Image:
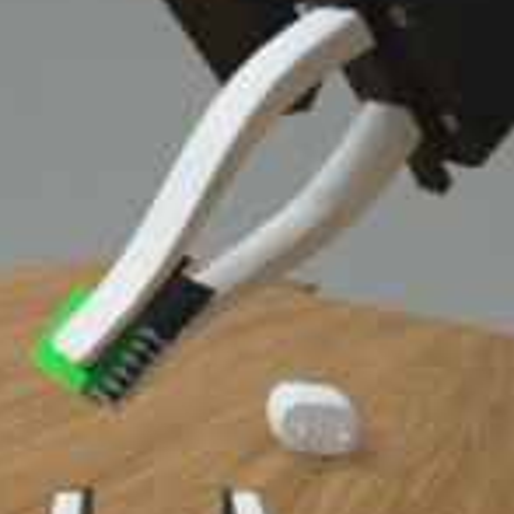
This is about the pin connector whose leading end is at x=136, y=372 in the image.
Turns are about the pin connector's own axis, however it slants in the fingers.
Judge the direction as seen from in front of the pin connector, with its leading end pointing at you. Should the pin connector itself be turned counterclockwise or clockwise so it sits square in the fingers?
Clockwise
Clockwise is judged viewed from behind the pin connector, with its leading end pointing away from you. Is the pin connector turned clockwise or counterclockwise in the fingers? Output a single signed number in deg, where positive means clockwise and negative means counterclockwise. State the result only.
9
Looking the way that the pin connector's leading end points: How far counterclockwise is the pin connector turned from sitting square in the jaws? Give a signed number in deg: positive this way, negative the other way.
-9
